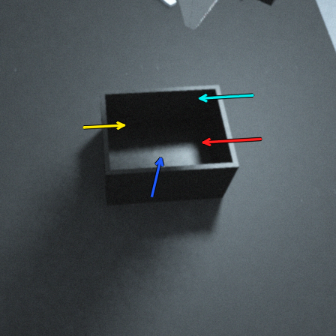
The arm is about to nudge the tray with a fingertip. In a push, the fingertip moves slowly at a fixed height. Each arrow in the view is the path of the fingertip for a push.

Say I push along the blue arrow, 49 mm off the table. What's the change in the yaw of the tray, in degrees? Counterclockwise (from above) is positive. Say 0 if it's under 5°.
0
